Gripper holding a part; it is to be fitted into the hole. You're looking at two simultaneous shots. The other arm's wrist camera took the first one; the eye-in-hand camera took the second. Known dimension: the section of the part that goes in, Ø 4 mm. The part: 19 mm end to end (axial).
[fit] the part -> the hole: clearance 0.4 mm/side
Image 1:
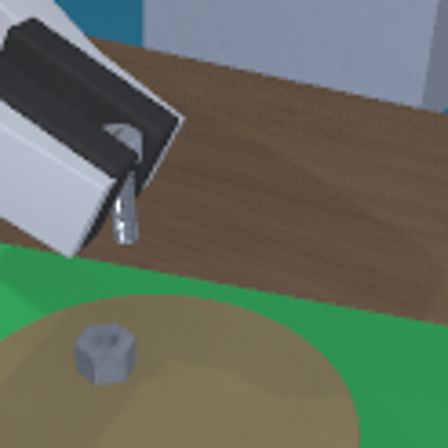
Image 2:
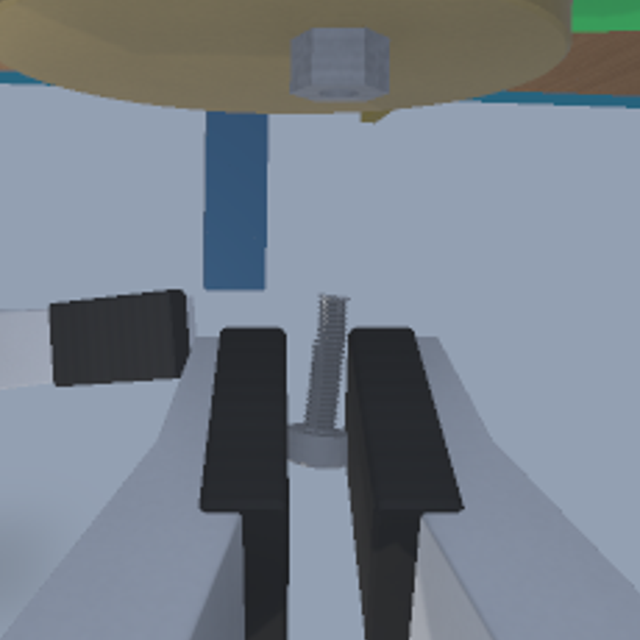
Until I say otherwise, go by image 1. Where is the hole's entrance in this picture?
(105, 340)

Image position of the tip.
(126, 238)

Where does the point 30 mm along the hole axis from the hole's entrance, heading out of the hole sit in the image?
(98, 193)

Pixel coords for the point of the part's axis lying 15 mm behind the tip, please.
(118, 160)

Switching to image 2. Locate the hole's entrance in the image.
(339, 93)

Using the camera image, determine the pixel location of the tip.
(335, 295)

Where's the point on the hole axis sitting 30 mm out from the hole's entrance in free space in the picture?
(335, 363)

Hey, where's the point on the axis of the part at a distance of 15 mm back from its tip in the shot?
(319, 423)

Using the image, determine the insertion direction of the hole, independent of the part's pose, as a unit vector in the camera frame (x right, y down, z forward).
[0.02, -1.00, 0.01]

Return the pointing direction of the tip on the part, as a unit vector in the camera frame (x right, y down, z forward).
[0.12, -0.99, 0.03]

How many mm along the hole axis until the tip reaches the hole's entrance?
22.7 mm

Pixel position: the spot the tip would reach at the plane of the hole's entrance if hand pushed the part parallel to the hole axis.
(338, 101)

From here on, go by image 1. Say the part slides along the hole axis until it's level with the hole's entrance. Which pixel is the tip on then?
(129, 346)

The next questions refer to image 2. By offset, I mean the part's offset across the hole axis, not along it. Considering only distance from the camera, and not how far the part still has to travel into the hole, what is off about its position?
It is too far from the camera

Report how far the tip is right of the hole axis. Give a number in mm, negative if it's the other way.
-0.1

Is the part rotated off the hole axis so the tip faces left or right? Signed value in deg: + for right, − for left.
5.9

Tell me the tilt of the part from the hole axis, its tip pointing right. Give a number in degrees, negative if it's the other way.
5.9

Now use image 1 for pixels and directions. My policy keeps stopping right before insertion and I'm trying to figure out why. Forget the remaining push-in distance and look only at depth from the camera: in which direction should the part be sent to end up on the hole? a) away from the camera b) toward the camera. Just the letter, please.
a
